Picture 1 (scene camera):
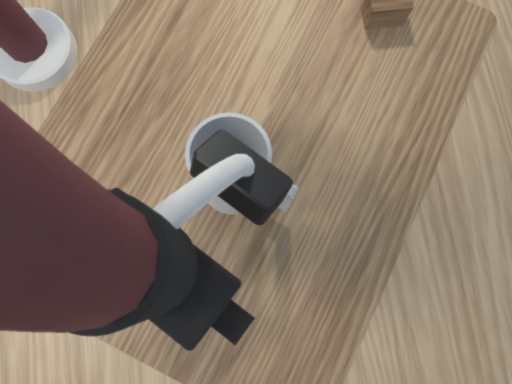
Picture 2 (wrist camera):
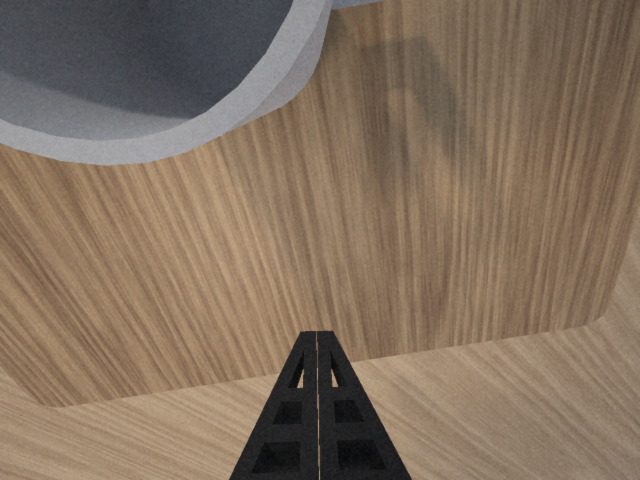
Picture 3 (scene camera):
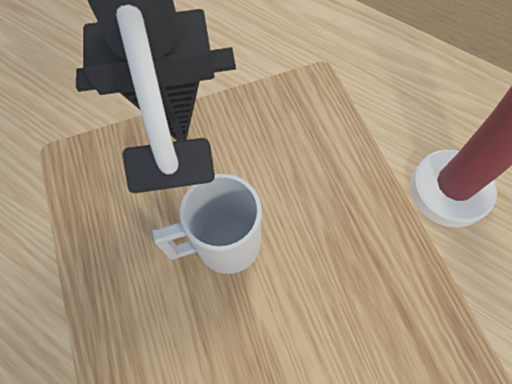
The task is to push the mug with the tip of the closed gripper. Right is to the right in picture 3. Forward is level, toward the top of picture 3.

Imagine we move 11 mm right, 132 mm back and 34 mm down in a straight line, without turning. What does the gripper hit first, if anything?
The mug
